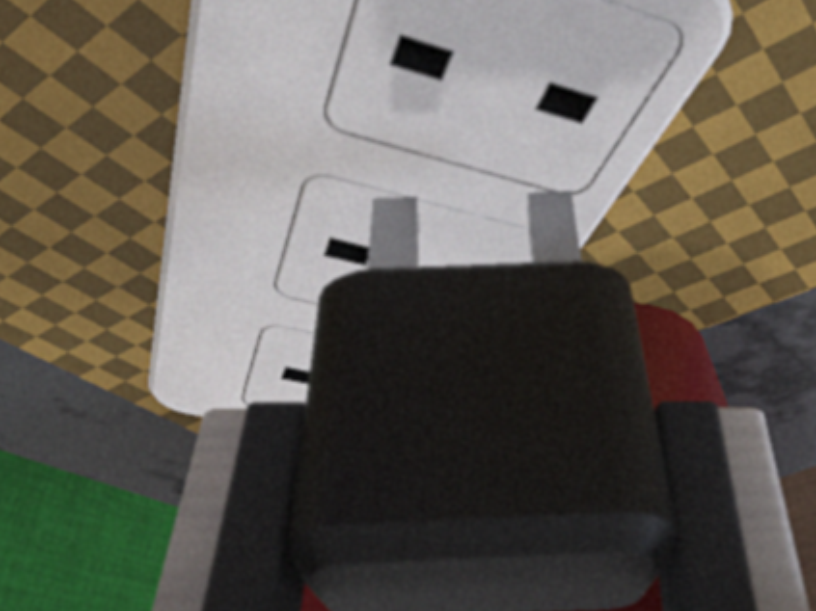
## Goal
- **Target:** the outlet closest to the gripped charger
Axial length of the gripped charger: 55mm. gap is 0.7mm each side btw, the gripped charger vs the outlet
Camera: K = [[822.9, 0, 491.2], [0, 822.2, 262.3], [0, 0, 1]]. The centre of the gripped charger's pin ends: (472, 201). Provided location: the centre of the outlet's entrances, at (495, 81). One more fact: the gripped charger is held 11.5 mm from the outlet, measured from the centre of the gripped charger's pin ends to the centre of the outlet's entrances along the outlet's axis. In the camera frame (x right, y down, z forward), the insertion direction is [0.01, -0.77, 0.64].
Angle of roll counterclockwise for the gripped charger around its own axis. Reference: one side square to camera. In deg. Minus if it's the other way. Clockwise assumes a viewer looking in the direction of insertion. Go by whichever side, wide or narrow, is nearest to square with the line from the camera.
1
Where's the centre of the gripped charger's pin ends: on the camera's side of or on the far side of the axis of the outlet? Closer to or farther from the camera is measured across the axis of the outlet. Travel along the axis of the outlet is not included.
far side
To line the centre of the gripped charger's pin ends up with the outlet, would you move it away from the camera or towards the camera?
towards
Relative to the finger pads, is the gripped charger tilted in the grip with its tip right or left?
left
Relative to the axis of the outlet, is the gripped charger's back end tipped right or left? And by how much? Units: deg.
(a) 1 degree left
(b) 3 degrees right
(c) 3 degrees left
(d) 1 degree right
b
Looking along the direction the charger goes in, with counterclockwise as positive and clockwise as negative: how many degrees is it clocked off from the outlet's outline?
22°
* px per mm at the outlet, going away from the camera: 5.7
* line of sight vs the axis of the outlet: 38 degrees
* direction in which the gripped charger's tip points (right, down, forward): [-0.04, -0.76, 0.64]
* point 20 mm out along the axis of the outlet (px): (495, 180)
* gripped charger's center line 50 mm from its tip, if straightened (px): (462, 542)
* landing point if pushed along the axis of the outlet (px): (474, 147)
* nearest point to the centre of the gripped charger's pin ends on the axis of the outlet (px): (495, 135)
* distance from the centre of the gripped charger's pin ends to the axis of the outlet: 13 mm
